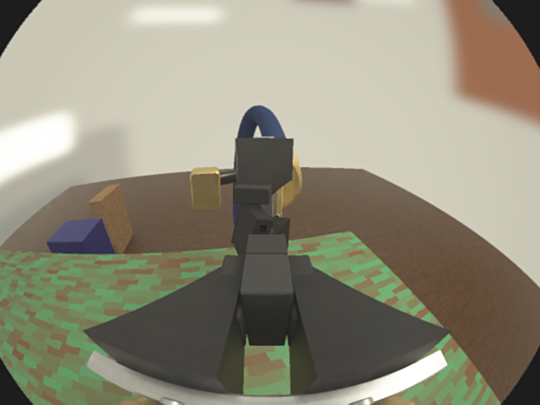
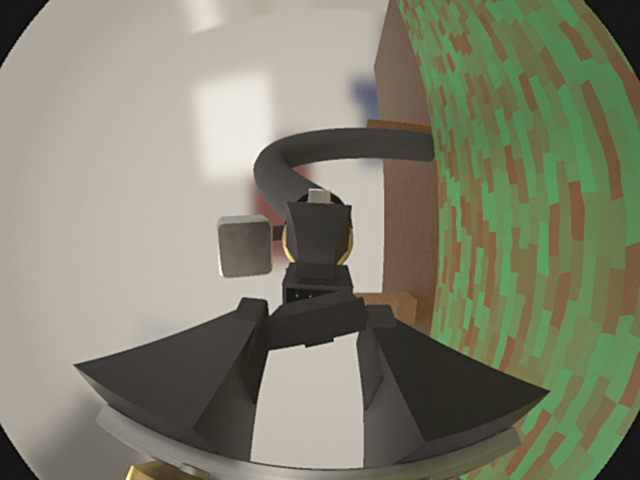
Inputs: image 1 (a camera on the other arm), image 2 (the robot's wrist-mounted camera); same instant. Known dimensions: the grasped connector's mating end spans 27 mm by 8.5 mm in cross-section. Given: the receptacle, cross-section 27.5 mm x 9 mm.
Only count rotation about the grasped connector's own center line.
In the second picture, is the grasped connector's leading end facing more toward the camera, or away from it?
Away
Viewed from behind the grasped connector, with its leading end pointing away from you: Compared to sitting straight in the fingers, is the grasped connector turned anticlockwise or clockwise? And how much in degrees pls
Anticlockwise, 16.7°
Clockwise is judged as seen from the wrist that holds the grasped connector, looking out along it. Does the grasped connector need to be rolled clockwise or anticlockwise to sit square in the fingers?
Clockwise
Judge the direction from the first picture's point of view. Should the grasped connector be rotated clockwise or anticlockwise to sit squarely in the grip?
Anticlockwise
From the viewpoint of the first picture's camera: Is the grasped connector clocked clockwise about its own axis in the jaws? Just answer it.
Yes
